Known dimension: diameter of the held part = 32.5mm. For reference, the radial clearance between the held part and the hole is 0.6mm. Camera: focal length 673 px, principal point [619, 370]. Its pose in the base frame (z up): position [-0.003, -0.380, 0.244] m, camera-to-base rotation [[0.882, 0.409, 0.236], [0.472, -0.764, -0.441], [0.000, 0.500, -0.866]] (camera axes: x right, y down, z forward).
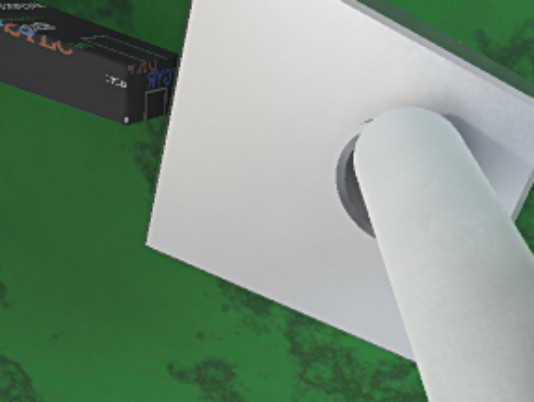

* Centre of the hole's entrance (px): [397, 189]
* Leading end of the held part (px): [412, 162]
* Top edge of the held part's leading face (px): [405, 107]
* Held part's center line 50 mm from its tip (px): [452, 250]
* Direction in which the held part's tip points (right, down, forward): [-0.40, -0.63, 0.66]
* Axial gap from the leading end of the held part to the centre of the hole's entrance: 9.1 mm
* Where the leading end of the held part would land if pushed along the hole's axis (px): [420, 155]
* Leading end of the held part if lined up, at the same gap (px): [388, 197]
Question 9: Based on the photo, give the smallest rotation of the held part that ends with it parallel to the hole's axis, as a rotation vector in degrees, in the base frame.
[0, -27, 0]
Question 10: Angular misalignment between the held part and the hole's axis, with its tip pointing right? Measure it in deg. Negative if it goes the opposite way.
-24
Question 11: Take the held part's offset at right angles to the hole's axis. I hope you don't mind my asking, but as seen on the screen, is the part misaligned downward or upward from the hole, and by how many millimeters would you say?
Upward, 10.2 mm
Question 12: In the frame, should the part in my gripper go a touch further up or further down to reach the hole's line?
down
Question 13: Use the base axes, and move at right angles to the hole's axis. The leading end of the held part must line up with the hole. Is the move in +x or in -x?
-x
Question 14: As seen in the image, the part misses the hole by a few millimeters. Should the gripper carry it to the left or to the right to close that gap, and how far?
To the left, 8.8 mm
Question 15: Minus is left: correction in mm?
-8.8 mm
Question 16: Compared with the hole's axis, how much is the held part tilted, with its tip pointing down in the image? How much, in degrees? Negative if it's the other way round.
-13
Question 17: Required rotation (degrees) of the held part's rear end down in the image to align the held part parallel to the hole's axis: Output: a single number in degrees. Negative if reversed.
-13
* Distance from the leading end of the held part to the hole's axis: 13.5 mm
